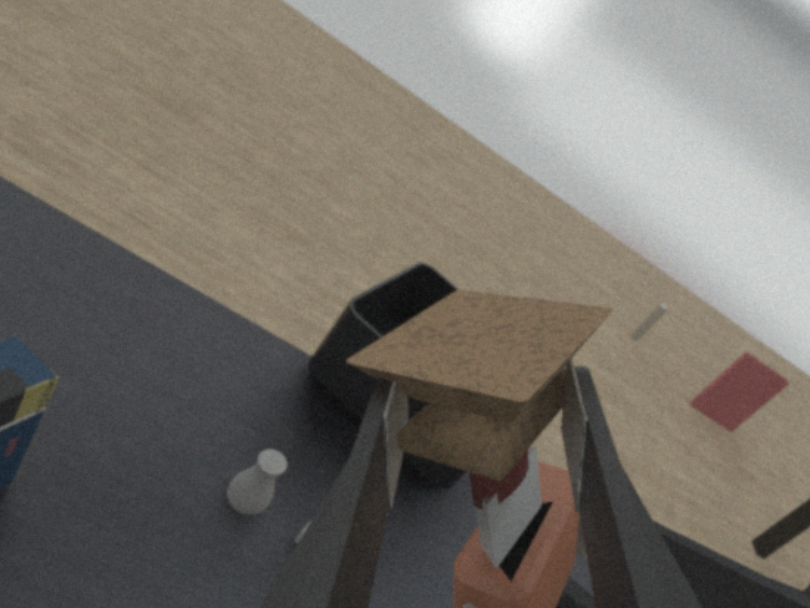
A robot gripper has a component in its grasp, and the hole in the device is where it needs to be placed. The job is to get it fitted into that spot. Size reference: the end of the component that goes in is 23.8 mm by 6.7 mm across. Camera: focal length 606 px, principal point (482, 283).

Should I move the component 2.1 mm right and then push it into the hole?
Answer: Not yet. Tilt the component's rear end 7° right and 2° towards the camera, pivoting on its tip. Turn it 6° counterclockwise, as seen from its rear end. Then make that move, and push it straight in.

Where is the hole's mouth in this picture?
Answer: (516, 532)

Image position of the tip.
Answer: (508, 532)

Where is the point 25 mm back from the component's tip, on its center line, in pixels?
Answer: (498, 447)

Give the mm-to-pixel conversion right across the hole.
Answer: 4.0

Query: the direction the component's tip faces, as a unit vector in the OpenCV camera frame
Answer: [0.11, 0.93, 0.34]

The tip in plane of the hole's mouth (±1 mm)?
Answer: Yes

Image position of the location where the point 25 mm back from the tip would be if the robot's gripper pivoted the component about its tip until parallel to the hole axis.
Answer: (511, 450)

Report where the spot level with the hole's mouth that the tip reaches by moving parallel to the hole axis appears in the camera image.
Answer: (508, 534)
